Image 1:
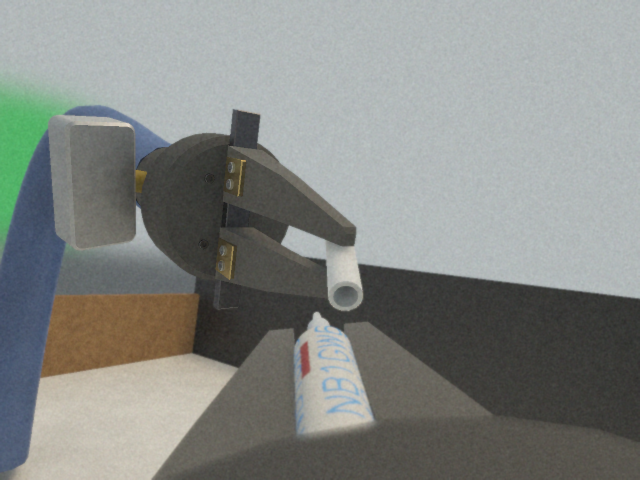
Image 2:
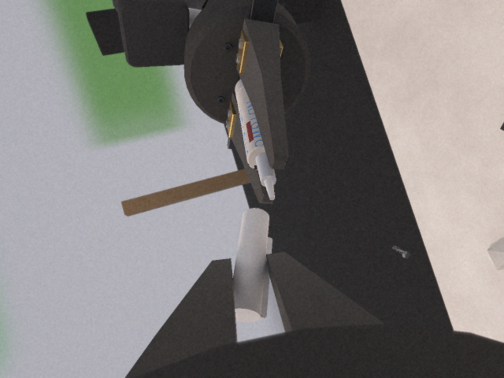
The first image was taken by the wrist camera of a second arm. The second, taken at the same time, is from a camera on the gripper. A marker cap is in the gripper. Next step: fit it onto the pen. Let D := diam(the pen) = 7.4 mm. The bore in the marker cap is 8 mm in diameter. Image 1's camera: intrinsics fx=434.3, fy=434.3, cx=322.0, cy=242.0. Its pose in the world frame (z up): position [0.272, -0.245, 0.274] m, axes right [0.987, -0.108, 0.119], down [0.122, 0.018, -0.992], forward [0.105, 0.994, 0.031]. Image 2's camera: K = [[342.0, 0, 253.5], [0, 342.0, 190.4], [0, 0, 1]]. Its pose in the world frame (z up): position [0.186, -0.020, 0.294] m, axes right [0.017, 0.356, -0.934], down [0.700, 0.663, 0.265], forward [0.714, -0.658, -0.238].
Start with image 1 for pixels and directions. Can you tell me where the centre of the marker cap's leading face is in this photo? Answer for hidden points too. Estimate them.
[345, 296]

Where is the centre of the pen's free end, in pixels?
[316, 315]

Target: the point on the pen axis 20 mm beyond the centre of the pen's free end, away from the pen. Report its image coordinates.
[313, 294]

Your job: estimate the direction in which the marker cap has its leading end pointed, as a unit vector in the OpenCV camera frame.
[0.01, 0.42, -0.91]

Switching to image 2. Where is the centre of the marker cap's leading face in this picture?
[256, 216]

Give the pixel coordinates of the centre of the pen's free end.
[272, 198]

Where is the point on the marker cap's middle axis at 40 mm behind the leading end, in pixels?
[244, 308]

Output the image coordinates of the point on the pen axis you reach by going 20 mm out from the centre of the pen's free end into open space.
[280, 237]

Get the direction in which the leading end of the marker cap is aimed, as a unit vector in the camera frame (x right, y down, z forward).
[0.10, -0.73, 0.67]

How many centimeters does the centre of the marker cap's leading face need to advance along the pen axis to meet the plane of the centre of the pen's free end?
0.13 cm

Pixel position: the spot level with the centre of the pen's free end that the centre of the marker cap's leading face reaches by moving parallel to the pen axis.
[255, 213]

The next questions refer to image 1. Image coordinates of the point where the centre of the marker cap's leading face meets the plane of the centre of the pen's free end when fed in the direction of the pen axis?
[346, 298]

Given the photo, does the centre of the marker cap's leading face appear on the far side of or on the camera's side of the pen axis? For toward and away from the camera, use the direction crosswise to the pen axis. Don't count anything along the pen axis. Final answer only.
camera's side

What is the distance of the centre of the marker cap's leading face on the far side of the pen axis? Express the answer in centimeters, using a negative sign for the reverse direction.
-0.31

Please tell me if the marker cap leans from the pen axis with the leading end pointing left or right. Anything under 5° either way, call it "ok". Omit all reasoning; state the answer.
left

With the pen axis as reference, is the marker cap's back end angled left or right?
right

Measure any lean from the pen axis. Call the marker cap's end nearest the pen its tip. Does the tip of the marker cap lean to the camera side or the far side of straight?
It leans to the far side, by 11°.

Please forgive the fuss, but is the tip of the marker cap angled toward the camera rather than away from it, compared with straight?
No

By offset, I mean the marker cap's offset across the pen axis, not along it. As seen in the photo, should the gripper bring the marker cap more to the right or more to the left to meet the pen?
It should bring it more to the left.

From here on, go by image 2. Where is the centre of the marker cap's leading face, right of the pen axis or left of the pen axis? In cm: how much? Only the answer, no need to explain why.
left, 0.79 cm

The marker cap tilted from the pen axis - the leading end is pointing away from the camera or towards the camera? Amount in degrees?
0°
